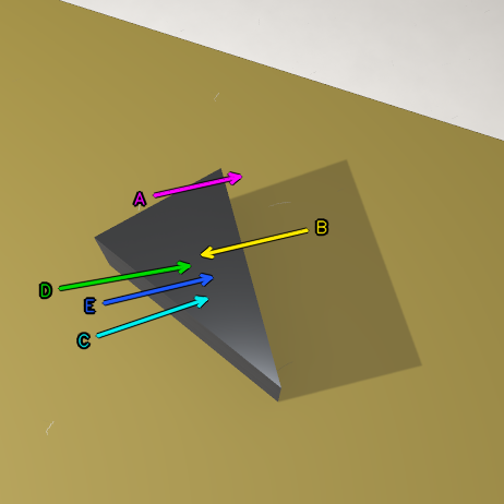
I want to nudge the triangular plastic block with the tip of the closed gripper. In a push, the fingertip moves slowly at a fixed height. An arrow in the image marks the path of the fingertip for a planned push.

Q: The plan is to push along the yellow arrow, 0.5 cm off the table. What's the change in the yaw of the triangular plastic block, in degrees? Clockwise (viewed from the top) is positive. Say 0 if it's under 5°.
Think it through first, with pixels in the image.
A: The push goes from (306, 230) to (202, 254).
In the image, it goes mostly left.
The center of mass is at (199, 272). Projected to the push's height, it's at (201, 281).
The push's line passes above the center of mass.
Pushing left, above the center of mass, turns it counterclockwise.
Answer: -24
